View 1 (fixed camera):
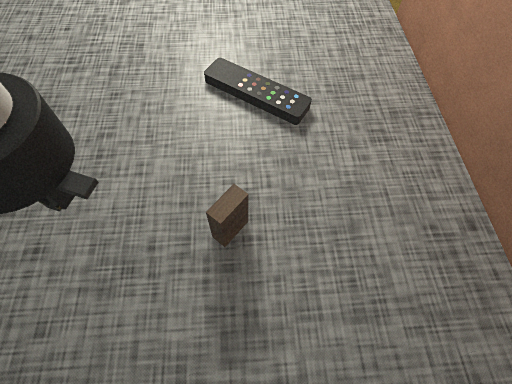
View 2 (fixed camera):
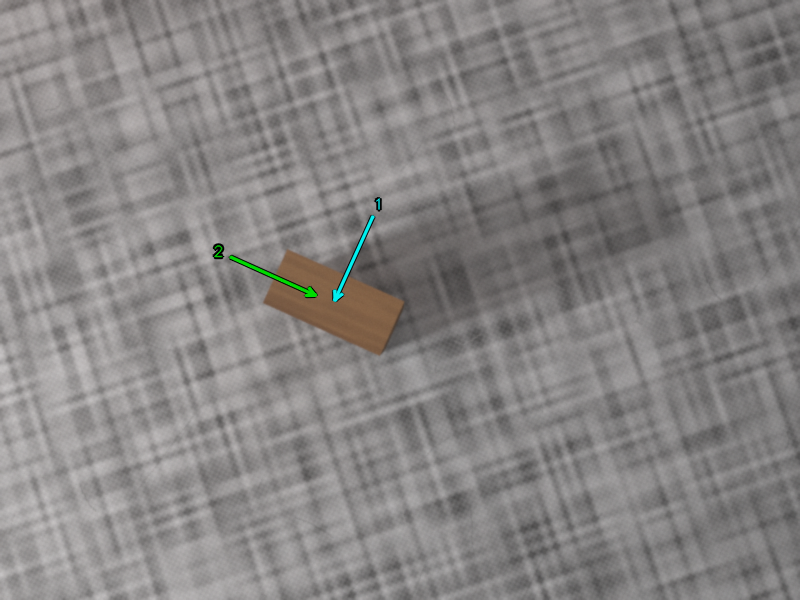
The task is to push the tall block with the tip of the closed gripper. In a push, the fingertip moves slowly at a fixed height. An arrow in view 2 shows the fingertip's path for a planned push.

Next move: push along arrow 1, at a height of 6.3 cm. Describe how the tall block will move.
It starts to tip over.
